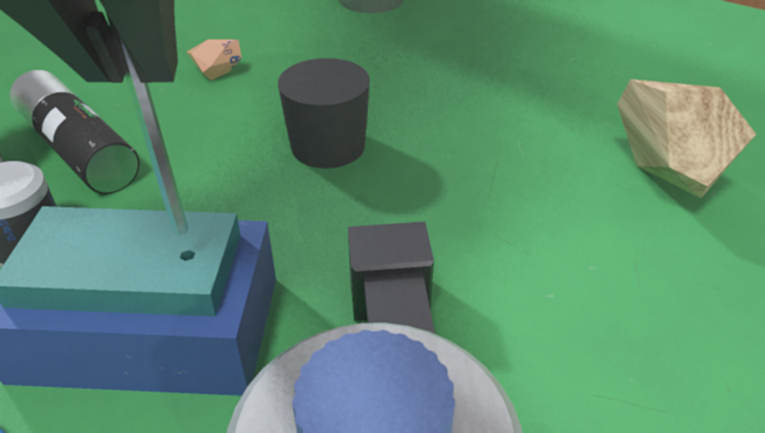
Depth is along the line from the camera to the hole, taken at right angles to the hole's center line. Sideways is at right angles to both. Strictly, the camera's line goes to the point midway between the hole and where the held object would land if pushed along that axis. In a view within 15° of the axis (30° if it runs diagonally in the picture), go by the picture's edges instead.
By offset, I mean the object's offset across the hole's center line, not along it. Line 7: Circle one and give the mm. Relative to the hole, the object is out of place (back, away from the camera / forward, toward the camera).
Forward, toward the camera, 2 mm
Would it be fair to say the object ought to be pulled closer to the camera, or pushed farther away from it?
pushed
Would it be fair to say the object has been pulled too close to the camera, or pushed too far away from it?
pulled
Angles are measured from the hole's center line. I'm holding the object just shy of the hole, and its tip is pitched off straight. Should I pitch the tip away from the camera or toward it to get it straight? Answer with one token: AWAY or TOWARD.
TOWARD
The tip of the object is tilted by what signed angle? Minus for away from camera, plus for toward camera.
-3°
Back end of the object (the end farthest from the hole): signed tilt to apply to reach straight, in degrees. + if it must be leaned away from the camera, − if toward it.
3°
